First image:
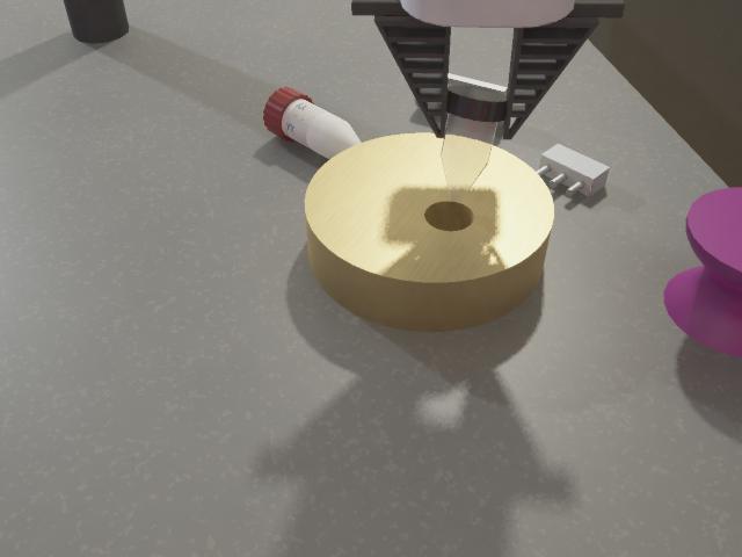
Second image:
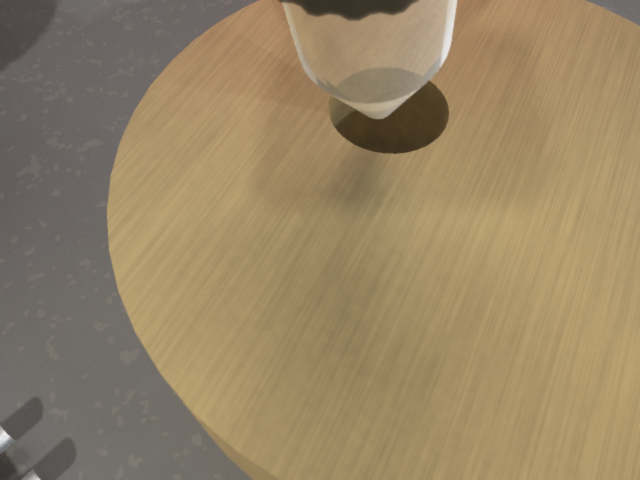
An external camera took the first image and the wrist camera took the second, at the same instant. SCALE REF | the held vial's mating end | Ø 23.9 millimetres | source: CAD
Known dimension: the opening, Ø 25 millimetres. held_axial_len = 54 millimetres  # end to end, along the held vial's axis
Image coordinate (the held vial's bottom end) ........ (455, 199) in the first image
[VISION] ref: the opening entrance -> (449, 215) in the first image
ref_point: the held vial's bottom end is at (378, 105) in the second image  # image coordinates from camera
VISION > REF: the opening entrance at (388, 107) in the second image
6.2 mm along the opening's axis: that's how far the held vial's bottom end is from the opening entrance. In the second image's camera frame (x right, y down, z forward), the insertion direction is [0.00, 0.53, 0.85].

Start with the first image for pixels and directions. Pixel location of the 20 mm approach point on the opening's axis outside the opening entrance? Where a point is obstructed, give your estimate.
(452, 183)
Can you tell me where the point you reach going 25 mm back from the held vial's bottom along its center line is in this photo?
(465, 151)
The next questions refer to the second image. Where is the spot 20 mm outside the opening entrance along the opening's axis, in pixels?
(400, 24)
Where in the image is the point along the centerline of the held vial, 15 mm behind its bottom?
(374, 59)
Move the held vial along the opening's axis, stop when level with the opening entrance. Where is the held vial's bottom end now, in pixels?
(375, 128)
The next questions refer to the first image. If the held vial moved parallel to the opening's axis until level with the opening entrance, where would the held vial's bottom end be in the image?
(454, 209)
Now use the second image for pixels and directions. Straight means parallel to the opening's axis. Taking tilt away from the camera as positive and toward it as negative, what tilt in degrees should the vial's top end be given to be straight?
+17°
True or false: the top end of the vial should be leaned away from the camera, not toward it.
True
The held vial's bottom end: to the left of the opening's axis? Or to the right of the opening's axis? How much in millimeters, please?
left, 2.1 mm
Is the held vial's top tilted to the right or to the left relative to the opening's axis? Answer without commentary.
left
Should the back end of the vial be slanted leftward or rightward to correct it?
It should be slanted rightward.
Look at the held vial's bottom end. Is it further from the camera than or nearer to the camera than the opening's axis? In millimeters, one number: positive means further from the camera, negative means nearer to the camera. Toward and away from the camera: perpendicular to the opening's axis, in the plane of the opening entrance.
-6.1
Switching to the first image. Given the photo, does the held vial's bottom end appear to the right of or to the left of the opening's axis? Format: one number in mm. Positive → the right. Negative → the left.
+2.4
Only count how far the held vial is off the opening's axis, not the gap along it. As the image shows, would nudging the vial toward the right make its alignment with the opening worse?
Yes
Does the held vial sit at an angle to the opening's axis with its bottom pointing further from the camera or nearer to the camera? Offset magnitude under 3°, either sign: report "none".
nearer
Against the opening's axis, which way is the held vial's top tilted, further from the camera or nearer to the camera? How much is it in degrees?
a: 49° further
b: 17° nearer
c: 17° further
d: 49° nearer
c
